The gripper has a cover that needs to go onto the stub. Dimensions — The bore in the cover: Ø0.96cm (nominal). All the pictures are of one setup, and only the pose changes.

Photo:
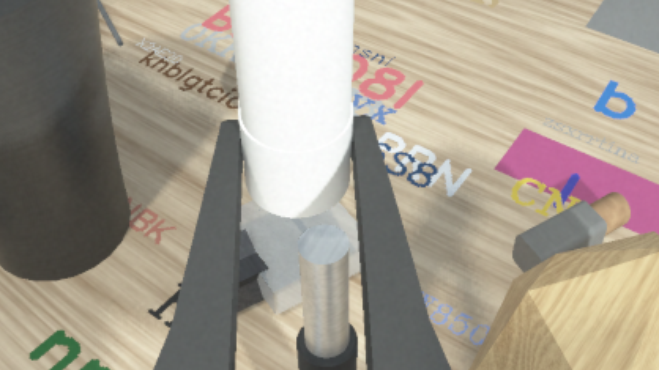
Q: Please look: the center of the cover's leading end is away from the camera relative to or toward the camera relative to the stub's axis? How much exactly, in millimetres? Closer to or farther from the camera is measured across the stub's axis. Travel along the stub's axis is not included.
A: away, 0.3 mm
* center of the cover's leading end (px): (297, 176)
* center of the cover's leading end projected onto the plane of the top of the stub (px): (302, 244)
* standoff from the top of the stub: 17.8 mm

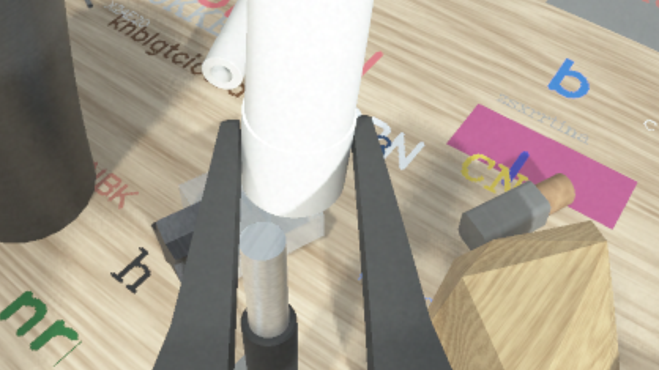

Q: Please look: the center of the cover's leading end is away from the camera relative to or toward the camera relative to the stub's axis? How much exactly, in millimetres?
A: toward, 6.2 mm
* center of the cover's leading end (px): (292, 176)
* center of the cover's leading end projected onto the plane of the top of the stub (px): (295, 265)
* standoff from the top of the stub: 27.2 mm

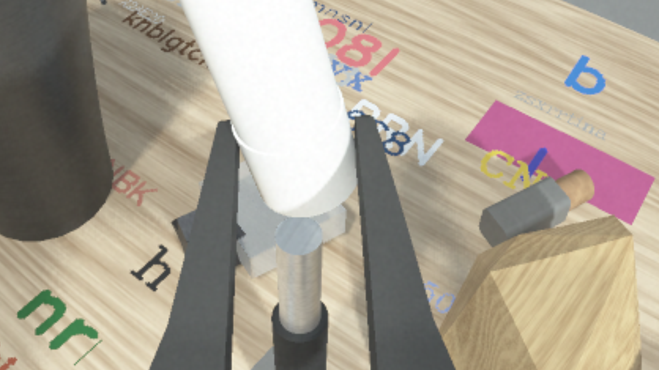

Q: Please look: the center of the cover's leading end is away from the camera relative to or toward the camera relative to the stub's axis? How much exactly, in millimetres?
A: toward, 5.9 mm
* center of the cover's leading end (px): (309, 175)
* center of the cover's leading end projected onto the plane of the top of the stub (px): (309, 260)
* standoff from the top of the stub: 25.8 mm
